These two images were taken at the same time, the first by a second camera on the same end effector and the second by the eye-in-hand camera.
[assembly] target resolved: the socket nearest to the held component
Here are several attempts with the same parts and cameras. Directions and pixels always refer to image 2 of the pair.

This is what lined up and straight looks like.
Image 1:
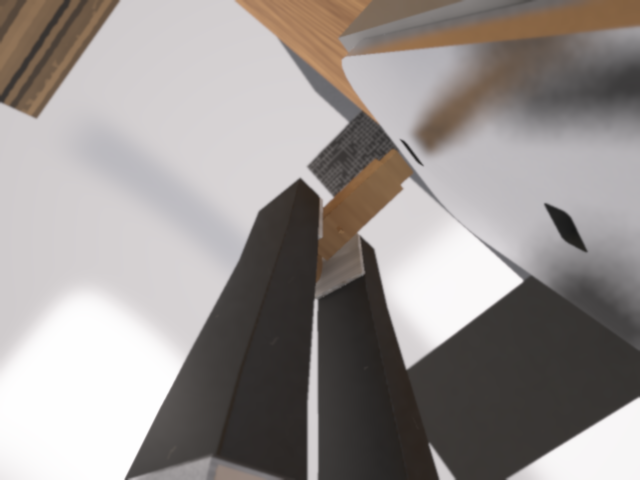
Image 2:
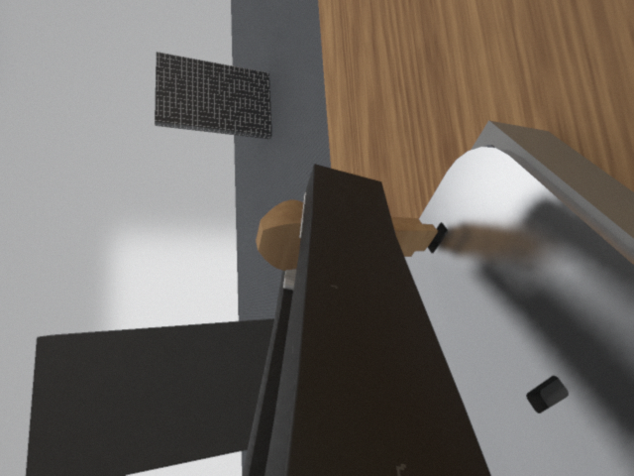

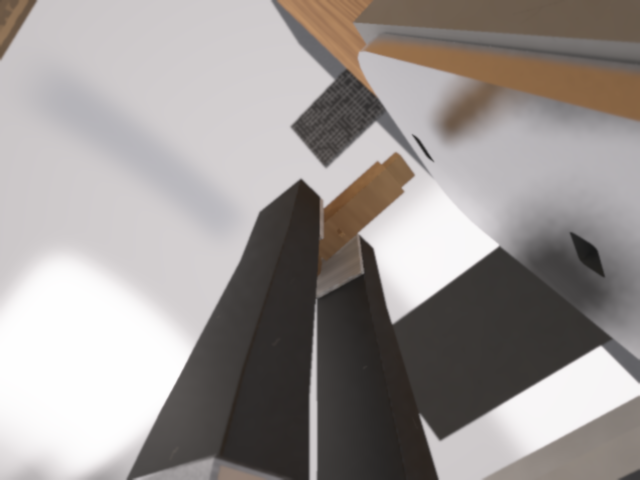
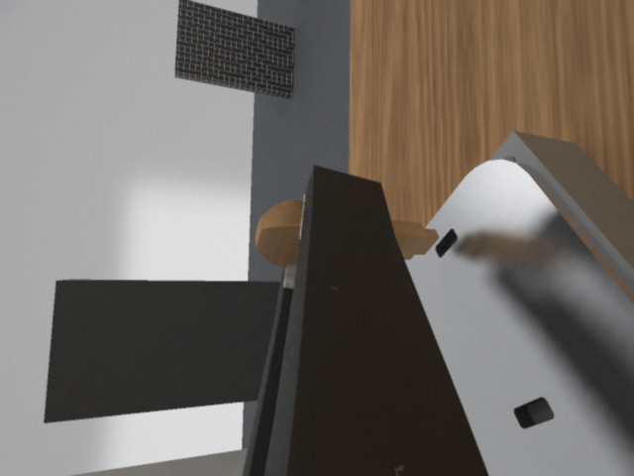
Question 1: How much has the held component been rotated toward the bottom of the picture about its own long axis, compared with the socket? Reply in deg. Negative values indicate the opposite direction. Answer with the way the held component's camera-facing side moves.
0
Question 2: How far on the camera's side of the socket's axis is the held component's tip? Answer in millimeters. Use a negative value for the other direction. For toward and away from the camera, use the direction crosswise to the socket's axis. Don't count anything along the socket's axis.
0.0
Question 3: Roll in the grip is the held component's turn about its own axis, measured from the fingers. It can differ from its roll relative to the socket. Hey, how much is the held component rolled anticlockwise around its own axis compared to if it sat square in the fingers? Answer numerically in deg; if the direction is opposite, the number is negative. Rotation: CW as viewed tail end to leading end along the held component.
-7
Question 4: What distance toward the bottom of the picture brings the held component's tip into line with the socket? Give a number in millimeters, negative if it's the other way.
0.0
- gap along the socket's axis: 6.7 mm

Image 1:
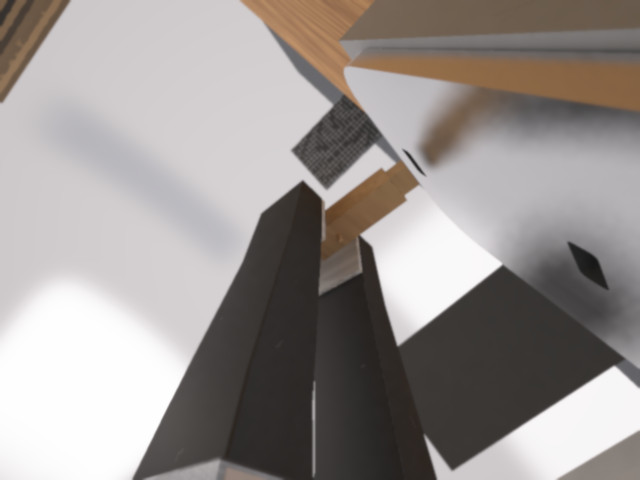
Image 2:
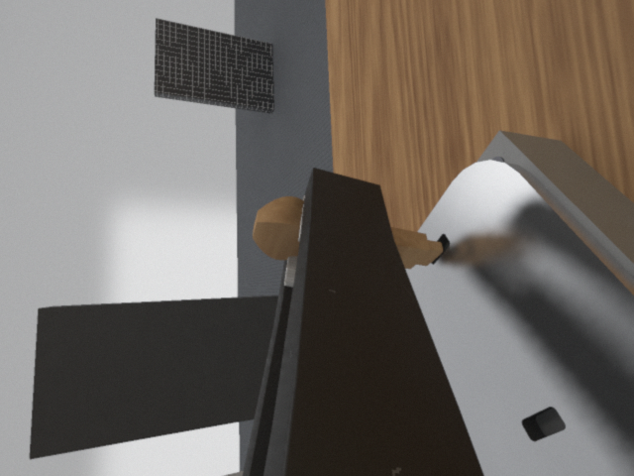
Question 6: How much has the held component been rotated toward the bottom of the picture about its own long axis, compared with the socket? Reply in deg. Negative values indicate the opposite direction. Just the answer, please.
9
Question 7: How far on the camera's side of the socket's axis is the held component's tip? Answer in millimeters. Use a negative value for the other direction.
1.2
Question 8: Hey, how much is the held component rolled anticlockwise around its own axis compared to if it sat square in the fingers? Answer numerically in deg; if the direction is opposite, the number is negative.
-13
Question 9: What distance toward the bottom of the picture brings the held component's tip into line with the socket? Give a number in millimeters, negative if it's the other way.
-1.7
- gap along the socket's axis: 2.8 mm

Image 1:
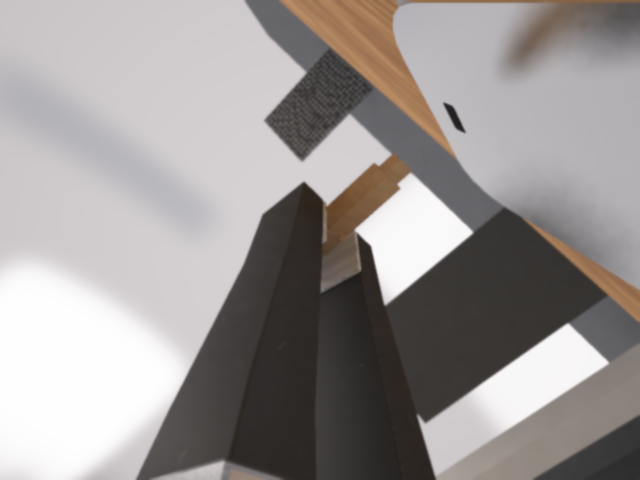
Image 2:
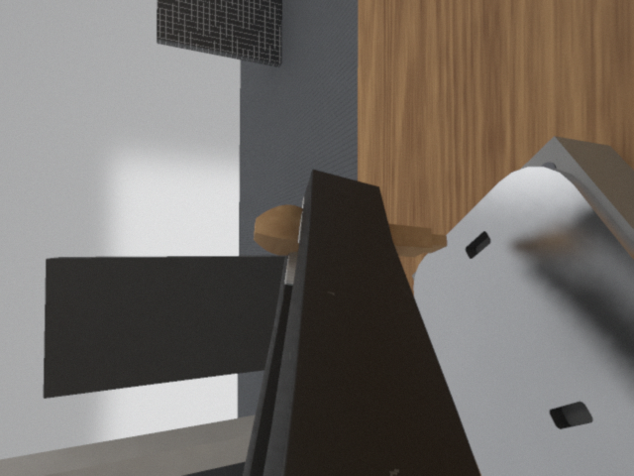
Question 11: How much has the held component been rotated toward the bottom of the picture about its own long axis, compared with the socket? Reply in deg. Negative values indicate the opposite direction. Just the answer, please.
20
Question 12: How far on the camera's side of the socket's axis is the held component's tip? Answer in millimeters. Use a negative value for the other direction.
2.5
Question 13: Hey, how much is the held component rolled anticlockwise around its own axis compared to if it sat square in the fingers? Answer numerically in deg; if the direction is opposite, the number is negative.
-31
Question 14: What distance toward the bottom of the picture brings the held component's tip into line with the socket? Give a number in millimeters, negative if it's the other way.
0.2
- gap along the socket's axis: 19.3 mm
